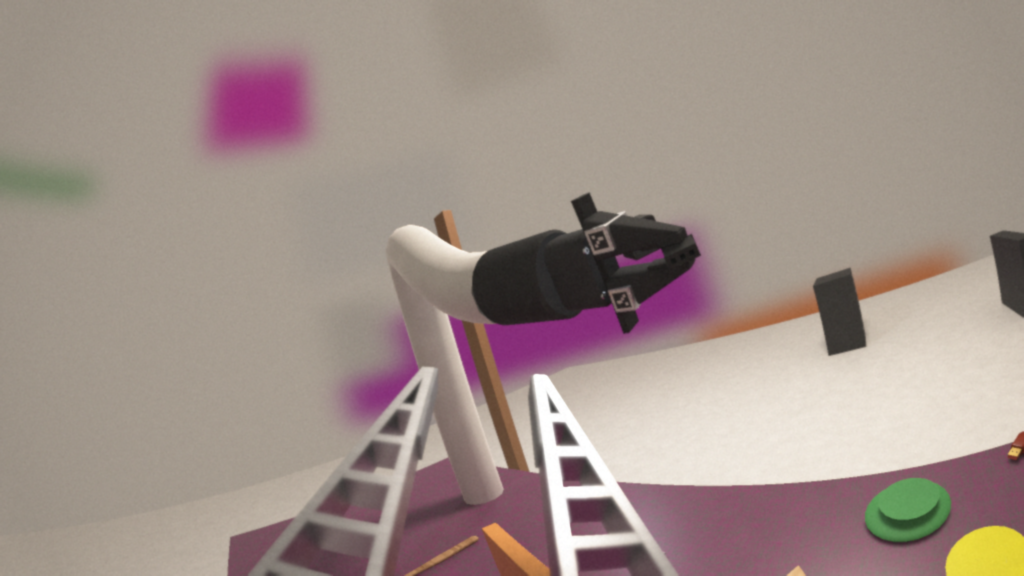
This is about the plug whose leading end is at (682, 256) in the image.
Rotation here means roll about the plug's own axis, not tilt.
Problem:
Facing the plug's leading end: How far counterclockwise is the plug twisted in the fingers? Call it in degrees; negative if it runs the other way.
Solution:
6
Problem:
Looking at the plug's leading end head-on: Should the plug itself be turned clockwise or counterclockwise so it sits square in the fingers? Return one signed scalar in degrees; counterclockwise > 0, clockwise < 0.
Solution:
-6
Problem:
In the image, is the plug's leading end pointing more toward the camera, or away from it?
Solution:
Toward
